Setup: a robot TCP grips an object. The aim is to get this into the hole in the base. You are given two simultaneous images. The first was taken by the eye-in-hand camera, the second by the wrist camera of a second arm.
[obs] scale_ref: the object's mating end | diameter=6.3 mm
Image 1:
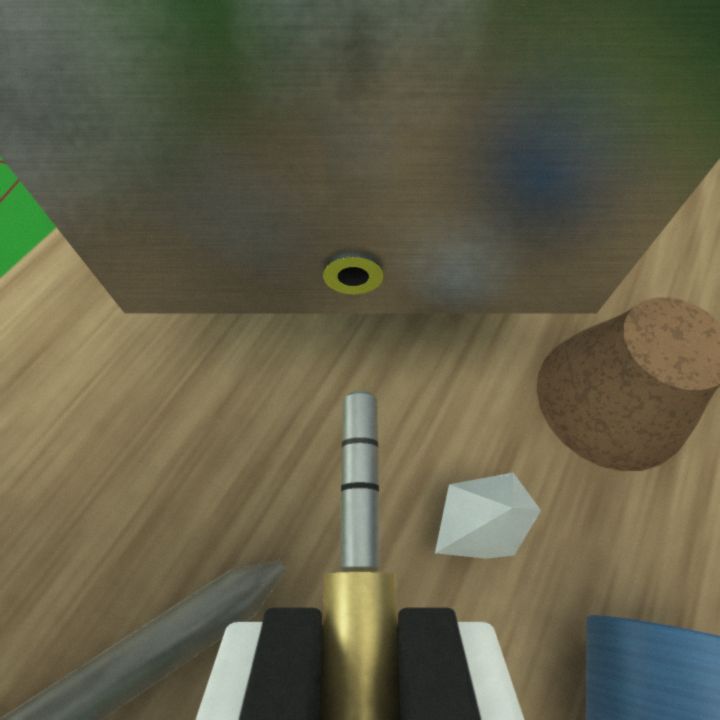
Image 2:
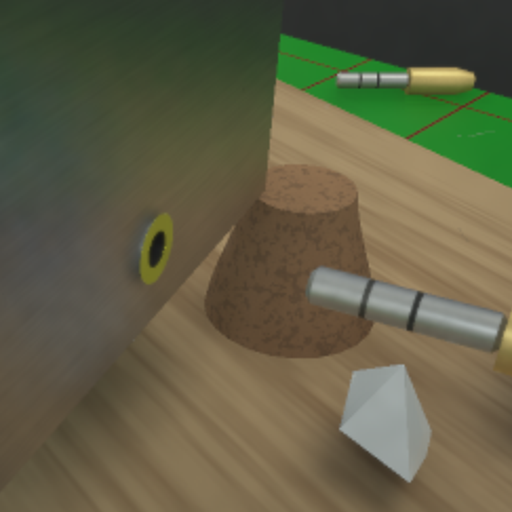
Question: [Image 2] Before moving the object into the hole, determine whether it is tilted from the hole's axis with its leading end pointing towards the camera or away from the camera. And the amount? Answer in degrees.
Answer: 0°

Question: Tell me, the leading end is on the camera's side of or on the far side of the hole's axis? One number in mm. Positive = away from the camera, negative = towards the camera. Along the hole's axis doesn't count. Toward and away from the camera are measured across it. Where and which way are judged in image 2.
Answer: 1.0

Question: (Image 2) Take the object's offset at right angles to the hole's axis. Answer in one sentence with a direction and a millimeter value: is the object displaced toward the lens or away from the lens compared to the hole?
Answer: It is displaced 1.0 mm away from the lens.

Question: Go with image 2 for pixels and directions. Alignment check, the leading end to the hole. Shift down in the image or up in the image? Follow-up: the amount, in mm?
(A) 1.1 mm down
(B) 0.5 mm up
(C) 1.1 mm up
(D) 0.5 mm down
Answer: A
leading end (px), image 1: [359, 395]
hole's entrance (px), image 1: [353, 276]
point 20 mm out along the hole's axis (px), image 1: [352, 361]
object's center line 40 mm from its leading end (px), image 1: [359, 649]
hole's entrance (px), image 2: [156, 249]
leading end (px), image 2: [310, 283]
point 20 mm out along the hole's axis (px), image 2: [265, 278]
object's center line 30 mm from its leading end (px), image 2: [503, 335]
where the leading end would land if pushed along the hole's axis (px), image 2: [160, 243]
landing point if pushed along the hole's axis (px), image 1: [359, 275]

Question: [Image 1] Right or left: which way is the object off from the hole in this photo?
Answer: It's off to the right.

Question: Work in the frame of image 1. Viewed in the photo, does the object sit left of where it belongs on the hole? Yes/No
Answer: No
